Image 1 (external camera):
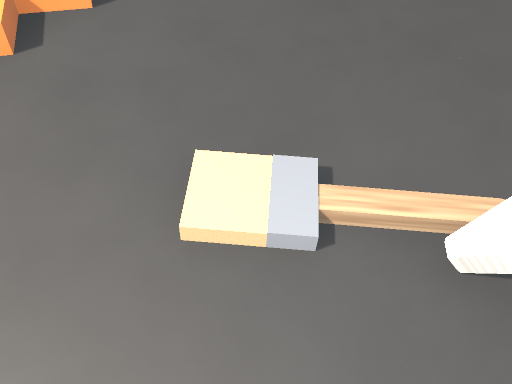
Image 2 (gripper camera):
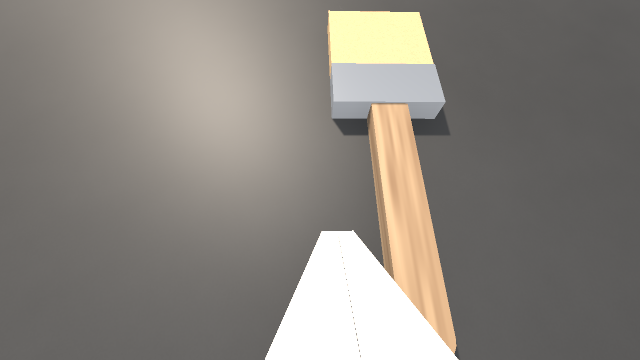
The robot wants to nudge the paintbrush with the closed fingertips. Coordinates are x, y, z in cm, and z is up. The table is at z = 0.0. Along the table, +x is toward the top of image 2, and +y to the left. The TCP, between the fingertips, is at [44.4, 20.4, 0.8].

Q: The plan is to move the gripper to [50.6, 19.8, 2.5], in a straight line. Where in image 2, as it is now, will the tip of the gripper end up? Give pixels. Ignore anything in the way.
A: [348, 94]

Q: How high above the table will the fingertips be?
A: 2.5 cm

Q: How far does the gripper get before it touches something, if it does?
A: All the way
